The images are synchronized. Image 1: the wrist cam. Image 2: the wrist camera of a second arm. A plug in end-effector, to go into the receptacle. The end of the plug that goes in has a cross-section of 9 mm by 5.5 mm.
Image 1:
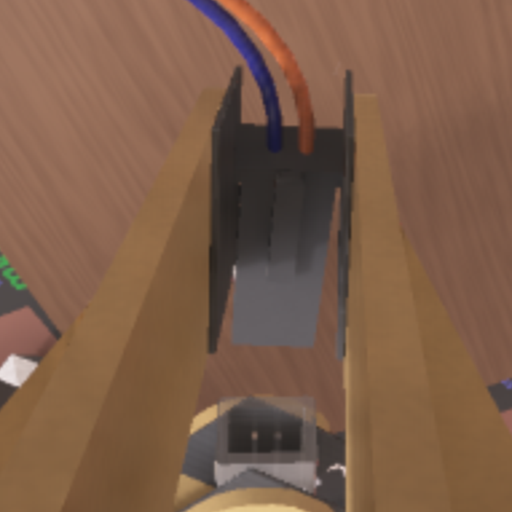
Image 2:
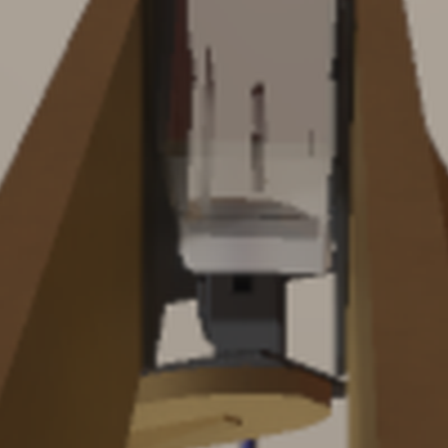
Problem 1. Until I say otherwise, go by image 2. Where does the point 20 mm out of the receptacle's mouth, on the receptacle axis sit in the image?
(266, 250)
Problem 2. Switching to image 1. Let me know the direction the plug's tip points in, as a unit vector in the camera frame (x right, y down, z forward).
[-0.08, 0.79, 0.61]
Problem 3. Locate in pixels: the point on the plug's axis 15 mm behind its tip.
(281, 237)
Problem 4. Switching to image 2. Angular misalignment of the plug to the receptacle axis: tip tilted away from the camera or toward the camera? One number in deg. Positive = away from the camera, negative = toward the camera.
-2
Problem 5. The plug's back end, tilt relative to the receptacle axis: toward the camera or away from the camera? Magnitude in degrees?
away, 2°
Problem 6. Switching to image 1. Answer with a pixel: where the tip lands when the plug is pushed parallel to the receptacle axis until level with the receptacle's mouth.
(268, 443)
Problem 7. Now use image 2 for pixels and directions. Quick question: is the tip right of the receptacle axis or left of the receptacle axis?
left
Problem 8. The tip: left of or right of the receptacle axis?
left
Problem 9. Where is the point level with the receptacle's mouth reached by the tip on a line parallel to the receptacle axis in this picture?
(231, 167)
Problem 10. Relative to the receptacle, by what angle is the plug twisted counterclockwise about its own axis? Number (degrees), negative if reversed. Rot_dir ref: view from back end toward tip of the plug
-2
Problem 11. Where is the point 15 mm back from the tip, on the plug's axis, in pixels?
(248, 299)
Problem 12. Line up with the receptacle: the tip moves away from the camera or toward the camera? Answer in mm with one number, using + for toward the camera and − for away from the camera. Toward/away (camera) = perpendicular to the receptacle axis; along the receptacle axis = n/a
0.4
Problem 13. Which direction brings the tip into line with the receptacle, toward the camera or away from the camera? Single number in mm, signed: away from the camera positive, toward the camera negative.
-0.4
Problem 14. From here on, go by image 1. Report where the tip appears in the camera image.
(272, 326)
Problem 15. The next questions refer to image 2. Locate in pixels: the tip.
(243, 262)
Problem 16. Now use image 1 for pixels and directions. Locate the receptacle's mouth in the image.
(266, 429)
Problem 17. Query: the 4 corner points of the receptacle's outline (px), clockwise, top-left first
(228, 407), (303, 406), (305, 451), (227, 453)
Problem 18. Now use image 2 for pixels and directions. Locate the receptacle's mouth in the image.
(261, 170)
